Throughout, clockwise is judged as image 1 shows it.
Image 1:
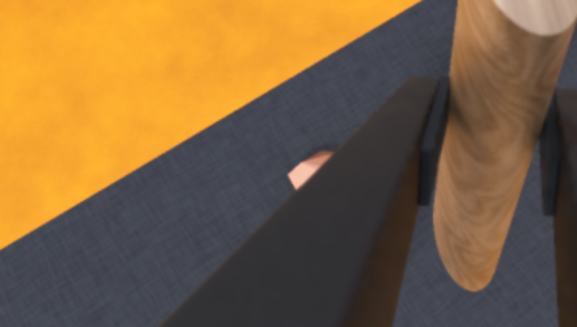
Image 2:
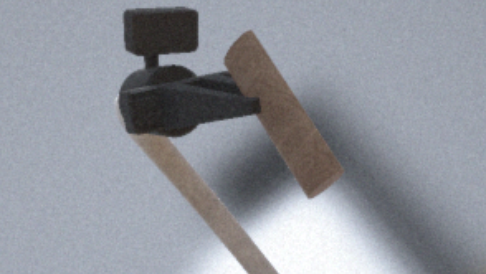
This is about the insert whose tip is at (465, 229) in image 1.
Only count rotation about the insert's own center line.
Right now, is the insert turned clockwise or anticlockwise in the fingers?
Anticlockwise
